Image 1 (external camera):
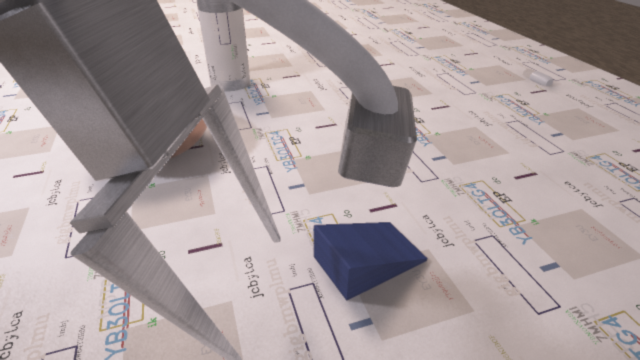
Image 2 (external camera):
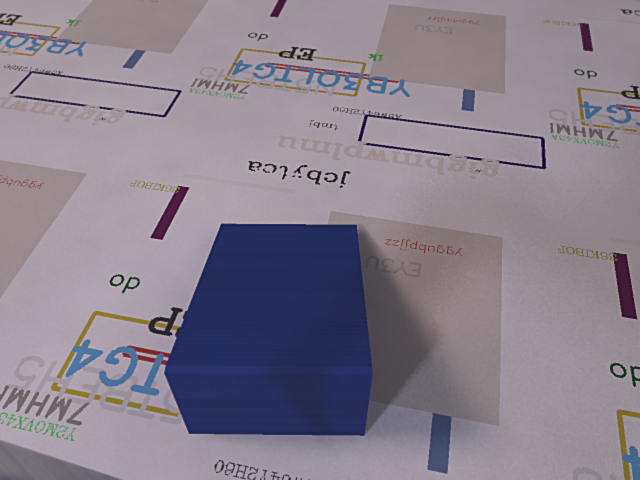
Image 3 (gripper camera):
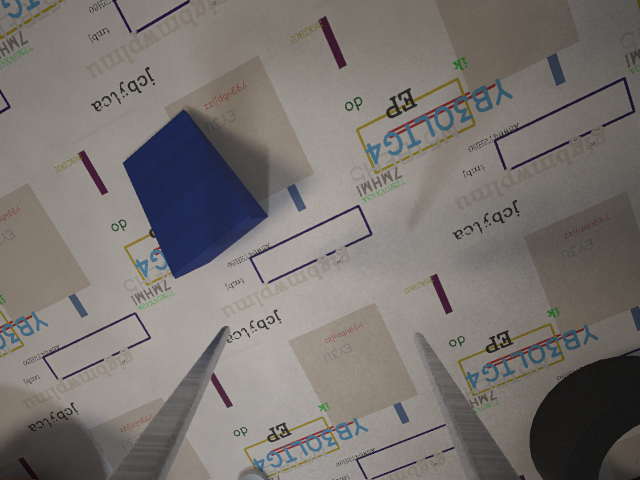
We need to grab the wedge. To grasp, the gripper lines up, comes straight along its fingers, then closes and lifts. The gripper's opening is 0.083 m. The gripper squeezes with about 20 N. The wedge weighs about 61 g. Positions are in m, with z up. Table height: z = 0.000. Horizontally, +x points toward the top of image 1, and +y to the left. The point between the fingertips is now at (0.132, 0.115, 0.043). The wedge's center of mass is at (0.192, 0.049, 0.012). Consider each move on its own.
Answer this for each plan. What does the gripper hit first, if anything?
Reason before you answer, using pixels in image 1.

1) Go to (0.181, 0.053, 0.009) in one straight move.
Path of the gripper's tip: (260, 292) to (355, 266)
Height above the table: 0.043 m to 0.009 m
After 0.034 m, a finger hits the wedge at (316, 231).
Answer: The wedge

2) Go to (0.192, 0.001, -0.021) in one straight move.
Path of the gripper's tip: (260, 292) to (416, 282)
Height above the table: 0.043 m to -0.021 m
After 0.034 m, a finger hits the wedge at (320, 238).
Answer: The wedge
